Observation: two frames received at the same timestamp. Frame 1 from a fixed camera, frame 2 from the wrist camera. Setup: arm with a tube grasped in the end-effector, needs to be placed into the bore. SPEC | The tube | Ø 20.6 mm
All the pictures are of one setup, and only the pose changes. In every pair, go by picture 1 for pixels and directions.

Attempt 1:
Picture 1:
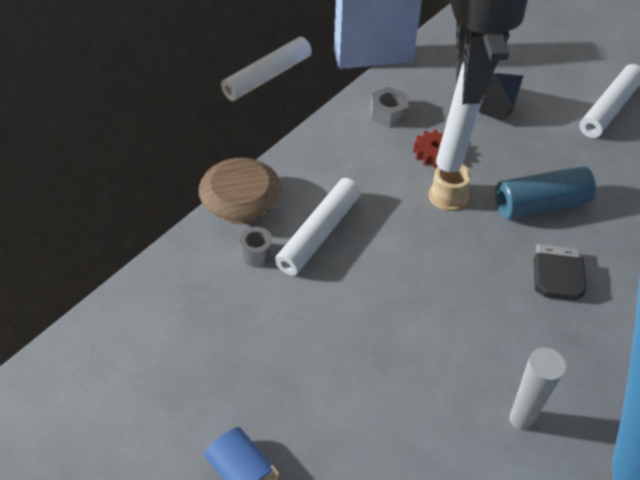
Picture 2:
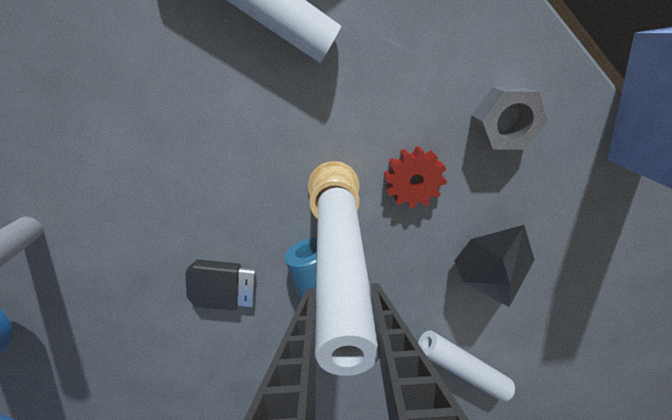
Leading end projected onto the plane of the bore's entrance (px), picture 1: (447, 173)
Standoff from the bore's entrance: 11.8 mm

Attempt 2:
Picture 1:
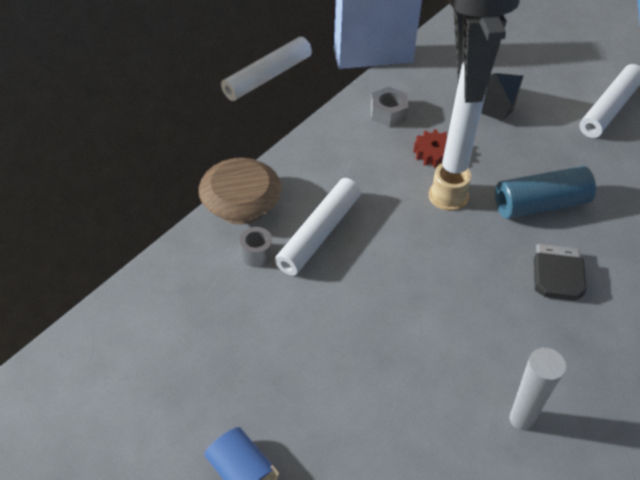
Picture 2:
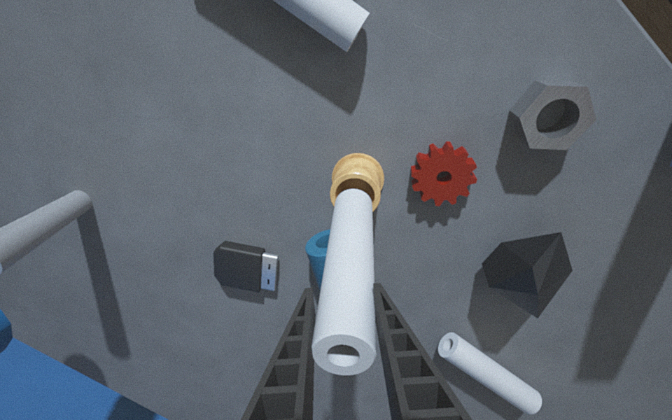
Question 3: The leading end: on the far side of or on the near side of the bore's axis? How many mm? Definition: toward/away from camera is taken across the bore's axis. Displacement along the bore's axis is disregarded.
Far side, 0.1 mm
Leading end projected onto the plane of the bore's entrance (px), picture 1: (453, 174)
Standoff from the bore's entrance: 11.3 mm
